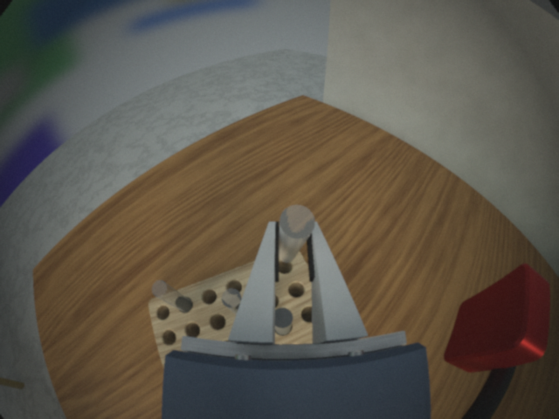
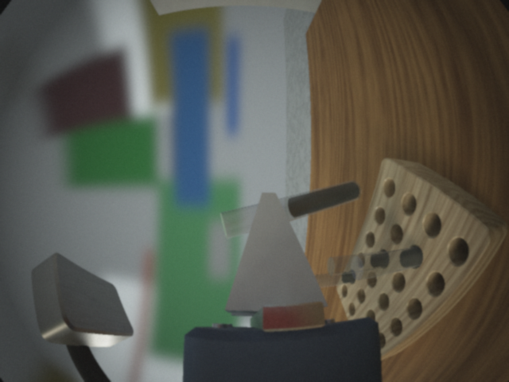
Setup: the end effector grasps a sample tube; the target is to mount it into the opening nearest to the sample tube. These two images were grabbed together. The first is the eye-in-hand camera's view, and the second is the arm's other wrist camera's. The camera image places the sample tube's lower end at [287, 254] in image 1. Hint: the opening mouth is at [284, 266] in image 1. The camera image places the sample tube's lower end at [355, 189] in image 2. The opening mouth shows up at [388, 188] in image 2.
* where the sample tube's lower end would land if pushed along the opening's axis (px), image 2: [392, 191]
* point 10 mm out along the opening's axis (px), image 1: [284, 262]
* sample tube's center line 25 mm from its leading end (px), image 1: [288, 248]
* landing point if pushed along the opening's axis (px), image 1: [286, 270]

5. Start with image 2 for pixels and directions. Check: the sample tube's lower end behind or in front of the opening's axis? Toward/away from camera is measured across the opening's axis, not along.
in front

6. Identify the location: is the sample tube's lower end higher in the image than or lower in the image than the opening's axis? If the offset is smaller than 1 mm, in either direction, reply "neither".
lower

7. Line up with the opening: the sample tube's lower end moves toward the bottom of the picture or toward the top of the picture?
up

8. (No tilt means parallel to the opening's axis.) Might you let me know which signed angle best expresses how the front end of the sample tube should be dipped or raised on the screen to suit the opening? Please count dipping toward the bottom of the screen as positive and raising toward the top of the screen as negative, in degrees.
+12°
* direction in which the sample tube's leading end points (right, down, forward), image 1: [-0.02, 0.32, 0.95]
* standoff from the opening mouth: 34.9 mm
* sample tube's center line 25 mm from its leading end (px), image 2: [326, 198]

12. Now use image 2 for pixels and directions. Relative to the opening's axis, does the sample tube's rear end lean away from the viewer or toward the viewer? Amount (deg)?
toward, 13 degrees

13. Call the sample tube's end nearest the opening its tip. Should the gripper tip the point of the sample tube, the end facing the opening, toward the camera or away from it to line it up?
Toward the camera
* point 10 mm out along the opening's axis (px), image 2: [379, 187]

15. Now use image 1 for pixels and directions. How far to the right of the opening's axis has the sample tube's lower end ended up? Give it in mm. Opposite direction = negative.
+2.1
